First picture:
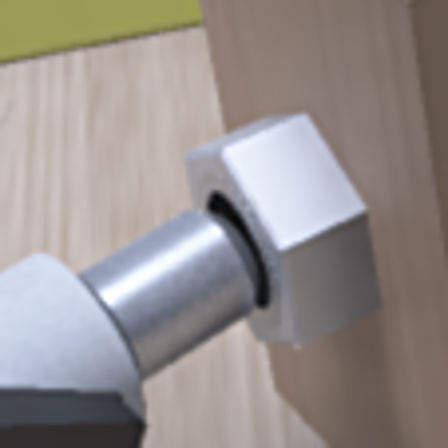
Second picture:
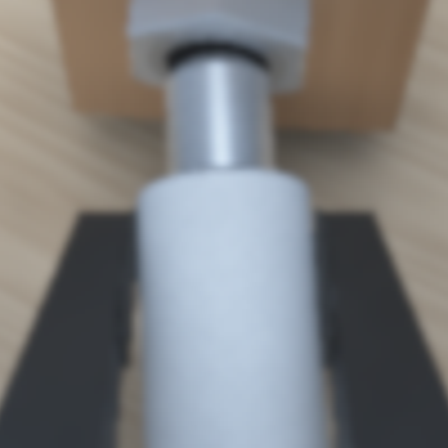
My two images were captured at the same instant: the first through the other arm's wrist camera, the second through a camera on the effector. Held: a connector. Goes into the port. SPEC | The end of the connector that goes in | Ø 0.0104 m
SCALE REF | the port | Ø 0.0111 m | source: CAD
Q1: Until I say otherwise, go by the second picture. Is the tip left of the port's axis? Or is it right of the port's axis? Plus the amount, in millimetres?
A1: 0.0 mm
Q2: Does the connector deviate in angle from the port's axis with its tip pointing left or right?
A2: Left
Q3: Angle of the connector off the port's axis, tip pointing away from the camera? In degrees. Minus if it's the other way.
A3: -3
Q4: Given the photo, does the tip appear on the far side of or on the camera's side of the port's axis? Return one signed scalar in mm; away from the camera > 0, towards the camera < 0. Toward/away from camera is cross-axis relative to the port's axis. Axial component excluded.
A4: 0.0
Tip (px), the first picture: (232, 253)
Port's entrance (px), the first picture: (239, 250)
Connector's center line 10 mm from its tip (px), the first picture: (129, 316)
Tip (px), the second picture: (216, 69)
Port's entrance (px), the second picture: (216, 64)
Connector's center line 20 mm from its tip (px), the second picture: (226, 256)
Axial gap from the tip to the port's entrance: 0.6 mm
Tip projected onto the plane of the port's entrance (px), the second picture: (216, 63)
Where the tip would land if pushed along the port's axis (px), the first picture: (239, 250)
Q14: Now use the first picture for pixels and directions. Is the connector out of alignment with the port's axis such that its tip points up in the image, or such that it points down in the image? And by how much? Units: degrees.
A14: 6° up
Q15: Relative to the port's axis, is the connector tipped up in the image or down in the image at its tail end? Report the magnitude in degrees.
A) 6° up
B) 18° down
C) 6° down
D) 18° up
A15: C
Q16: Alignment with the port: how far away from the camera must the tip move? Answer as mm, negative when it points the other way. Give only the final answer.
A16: 0.0
